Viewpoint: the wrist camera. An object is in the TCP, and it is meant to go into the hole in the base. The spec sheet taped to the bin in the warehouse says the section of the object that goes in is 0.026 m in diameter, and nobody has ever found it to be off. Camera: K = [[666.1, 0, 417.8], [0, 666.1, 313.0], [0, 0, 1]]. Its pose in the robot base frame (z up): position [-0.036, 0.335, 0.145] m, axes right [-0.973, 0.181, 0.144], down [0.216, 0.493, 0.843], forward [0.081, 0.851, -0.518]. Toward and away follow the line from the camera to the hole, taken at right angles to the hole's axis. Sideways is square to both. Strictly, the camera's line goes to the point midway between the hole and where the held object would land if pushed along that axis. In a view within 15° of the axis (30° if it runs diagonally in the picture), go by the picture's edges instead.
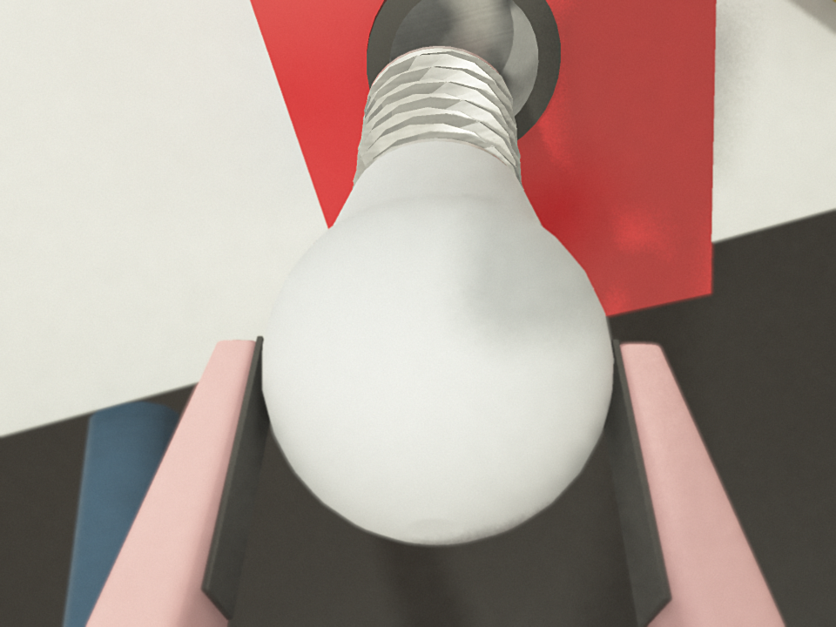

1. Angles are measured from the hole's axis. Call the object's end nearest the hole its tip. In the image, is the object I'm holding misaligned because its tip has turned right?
Yes

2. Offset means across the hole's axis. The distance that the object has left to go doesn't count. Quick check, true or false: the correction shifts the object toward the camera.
True

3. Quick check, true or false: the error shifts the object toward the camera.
False

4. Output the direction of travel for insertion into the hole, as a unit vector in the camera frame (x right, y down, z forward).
[-0.05, -0.55, 0.83]

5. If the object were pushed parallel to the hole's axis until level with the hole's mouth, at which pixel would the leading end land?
(434, 95)

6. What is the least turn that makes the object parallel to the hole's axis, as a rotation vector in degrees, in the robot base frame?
[16, -7, -3]

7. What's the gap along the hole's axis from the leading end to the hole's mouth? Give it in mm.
Can't tell exactly from nearly end-on: about 3 to 17 mm. A side view would settle it.

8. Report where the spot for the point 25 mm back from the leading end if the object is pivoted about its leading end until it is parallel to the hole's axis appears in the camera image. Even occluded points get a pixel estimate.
(452, 164)

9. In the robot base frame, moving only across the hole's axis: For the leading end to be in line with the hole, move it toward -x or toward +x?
-x

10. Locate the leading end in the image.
(438, 111)

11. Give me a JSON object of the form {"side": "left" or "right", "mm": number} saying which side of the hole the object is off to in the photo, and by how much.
{"side": "left", "mm": 7}

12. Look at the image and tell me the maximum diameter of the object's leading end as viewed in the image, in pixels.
136

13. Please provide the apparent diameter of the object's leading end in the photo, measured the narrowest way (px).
118

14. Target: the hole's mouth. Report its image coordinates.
(464, 67)

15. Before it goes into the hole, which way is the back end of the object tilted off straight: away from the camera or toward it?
The back end is tilted 15° away from the camera.

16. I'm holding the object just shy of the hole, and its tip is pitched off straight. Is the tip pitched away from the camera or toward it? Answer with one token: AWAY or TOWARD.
TOWARD

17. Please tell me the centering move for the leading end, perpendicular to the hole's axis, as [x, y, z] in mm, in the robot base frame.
[-6.4, -3.3, -1.6]

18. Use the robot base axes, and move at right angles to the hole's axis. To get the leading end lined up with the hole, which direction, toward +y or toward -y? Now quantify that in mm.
3 mm -y
